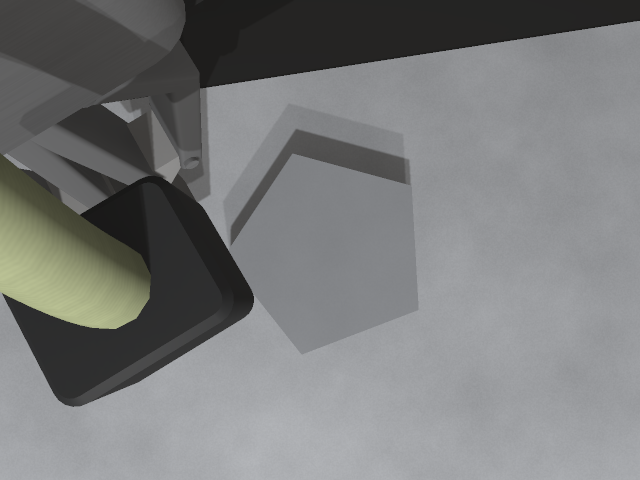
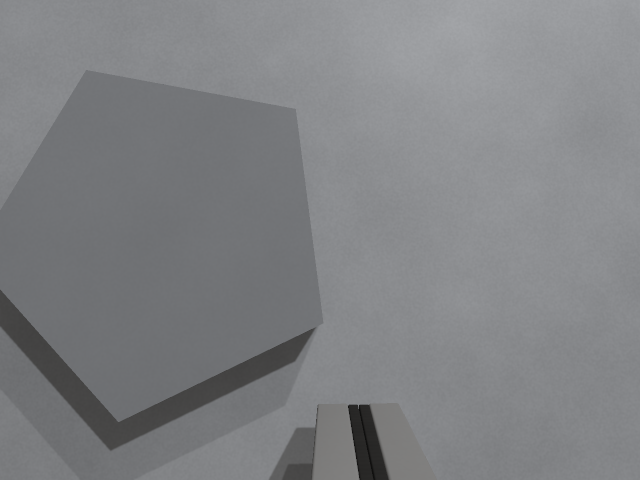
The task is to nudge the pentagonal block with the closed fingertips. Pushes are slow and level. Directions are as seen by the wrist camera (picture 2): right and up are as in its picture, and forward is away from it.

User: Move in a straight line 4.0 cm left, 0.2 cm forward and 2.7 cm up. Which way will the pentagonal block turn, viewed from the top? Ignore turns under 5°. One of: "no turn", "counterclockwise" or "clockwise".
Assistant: clockwise
